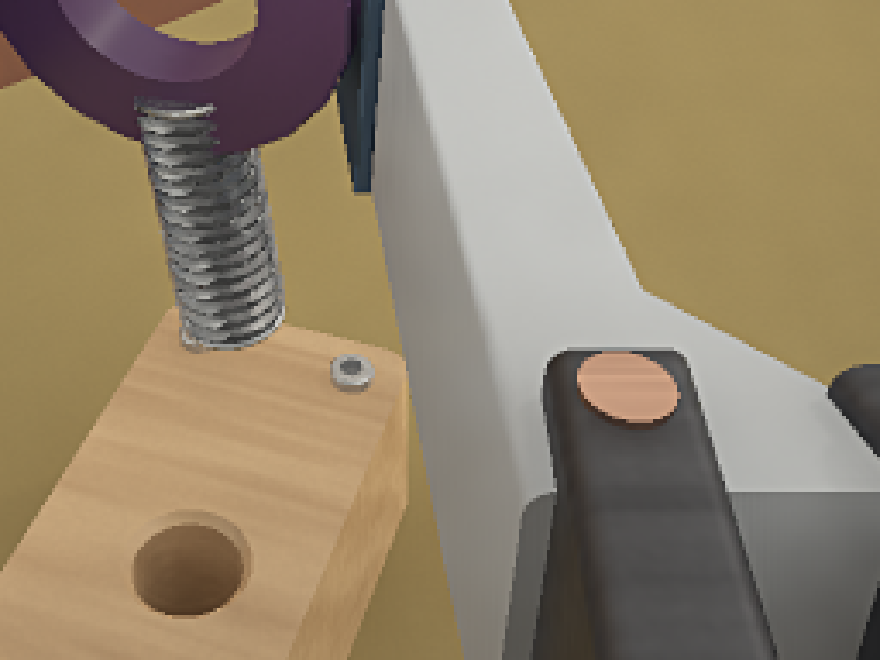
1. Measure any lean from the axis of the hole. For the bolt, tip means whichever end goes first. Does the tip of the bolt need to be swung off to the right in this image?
No.
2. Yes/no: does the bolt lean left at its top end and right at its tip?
yes
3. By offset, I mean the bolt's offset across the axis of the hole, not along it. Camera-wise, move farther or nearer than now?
Nearer
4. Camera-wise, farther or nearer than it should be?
Farther
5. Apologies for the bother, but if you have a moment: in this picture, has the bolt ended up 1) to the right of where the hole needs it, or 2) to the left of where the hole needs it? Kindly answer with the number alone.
1
